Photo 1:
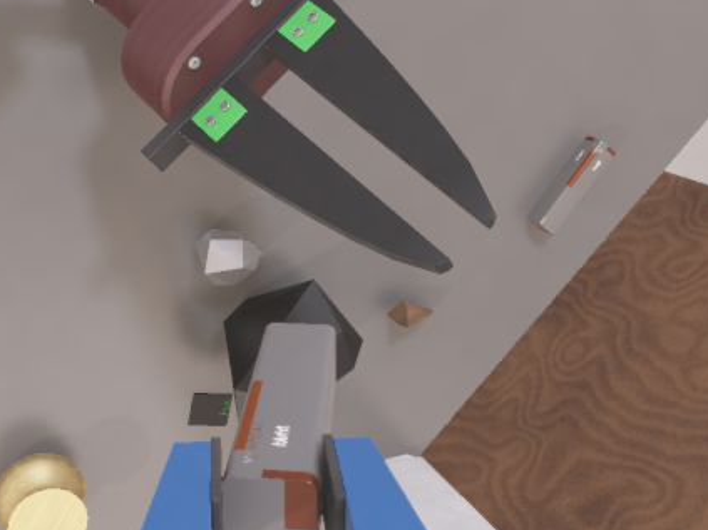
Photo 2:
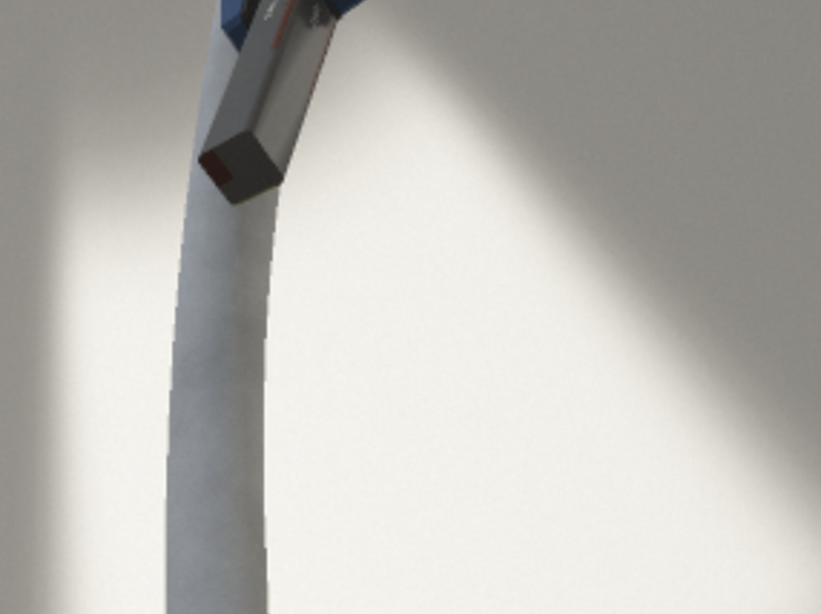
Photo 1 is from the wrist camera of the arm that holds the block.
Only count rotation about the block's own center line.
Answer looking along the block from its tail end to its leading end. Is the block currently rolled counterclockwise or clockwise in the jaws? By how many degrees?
0 degrees
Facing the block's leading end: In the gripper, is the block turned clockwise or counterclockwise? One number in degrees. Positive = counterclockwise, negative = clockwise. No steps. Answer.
0
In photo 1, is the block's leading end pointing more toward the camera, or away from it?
away
